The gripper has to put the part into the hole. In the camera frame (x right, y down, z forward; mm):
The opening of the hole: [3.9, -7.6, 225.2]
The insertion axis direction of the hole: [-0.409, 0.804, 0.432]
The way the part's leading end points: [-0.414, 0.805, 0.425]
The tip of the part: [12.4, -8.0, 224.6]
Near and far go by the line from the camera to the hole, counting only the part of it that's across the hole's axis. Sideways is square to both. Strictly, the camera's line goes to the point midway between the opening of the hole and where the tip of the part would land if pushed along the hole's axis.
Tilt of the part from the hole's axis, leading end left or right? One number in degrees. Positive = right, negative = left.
-0.2
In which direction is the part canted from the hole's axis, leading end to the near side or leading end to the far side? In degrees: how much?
Near side, 0.5 deg
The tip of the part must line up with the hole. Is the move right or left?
Left
